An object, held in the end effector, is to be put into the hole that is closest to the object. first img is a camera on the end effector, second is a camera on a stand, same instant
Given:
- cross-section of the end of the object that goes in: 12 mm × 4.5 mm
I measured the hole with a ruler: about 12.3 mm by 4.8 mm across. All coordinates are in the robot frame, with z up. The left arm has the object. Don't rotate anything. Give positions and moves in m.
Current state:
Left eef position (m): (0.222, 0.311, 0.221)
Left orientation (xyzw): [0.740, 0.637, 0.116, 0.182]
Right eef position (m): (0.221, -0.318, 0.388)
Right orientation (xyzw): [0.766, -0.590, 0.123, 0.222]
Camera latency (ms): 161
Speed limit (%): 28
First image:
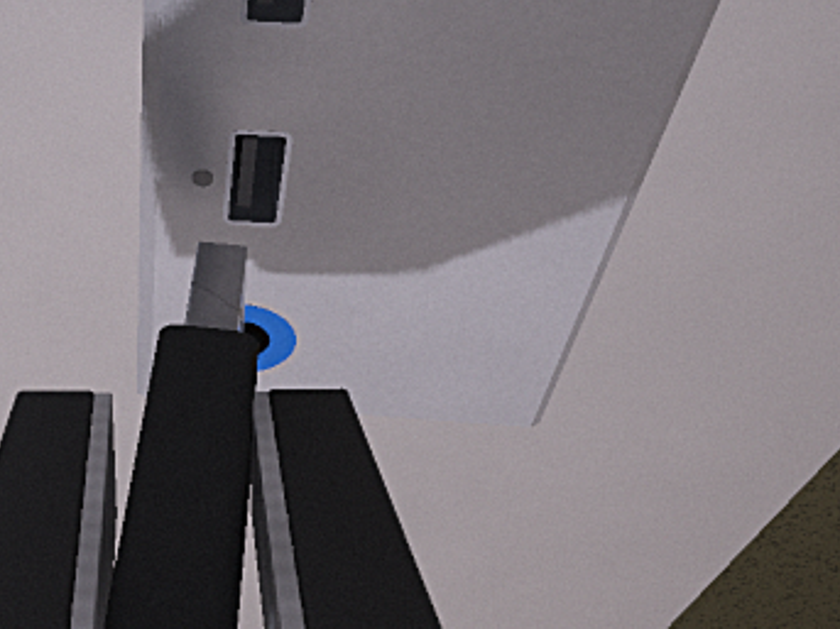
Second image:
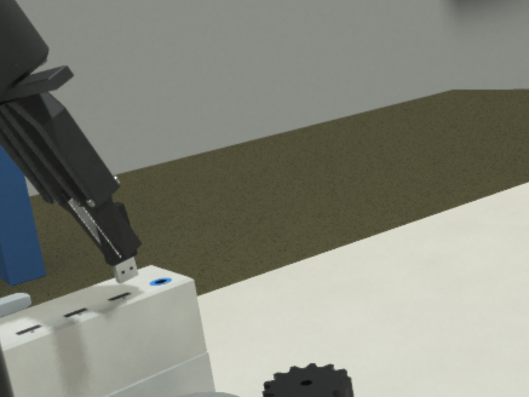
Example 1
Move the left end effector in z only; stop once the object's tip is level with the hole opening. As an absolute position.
(0.222, 0.311, 0.212)
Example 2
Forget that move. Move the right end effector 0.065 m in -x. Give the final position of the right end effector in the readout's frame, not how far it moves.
(0.156, -0.318, 0.388)
